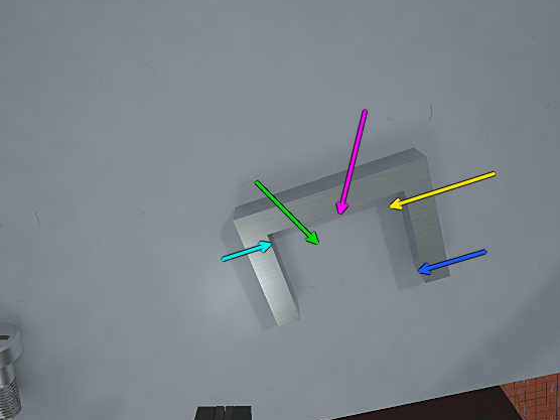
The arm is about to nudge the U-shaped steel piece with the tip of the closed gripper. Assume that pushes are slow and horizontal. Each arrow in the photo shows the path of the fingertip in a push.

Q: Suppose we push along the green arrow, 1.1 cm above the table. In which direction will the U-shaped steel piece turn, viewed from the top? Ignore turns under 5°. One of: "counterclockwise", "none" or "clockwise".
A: counterclockwise
